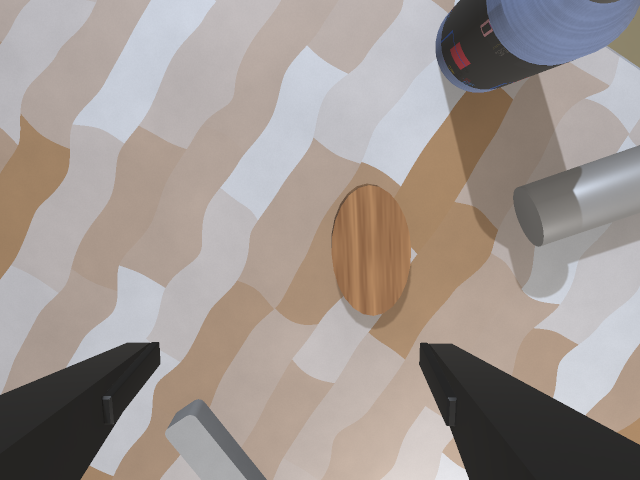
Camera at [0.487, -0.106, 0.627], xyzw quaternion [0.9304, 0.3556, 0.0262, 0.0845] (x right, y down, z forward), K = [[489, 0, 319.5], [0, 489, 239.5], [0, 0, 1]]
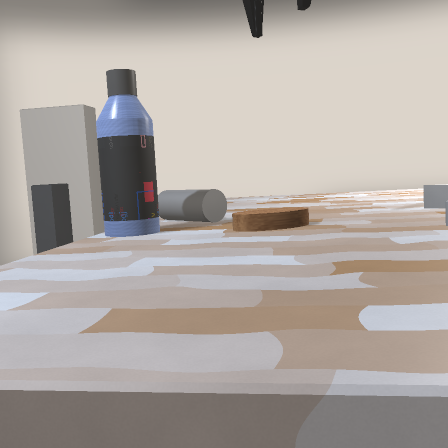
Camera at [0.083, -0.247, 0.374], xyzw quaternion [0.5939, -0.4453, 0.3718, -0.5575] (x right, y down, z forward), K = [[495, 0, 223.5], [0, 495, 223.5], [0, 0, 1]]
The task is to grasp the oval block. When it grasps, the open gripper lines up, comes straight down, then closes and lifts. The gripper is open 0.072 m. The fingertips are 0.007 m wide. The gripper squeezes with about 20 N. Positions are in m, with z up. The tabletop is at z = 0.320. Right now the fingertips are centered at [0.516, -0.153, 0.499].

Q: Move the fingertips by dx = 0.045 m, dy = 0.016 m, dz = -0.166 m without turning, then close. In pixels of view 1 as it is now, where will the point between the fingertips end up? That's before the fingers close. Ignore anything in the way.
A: [380, 273]

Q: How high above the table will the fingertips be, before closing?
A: 0.012 m

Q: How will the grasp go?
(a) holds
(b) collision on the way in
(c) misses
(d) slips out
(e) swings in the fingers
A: a

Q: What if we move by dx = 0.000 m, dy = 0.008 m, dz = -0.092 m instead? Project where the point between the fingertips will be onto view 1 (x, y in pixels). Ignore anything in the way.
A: [315, 260]

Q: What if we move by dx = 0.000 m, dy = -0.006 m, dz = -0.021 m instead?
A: [282, 339]

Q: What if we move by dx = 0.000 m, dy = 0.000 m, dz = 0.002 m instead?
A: [288, 356]

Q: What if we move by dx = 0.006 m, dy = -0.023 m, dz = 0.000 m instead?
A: [253, 421]

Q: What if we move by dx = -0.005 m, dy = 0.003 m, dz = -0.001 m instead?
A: [282, 332]

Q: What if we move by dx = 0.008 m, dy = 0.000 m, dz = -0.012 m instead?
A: [311, 353]

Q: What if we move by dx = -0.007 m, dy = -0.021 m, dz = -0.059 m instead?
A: [252, 319]
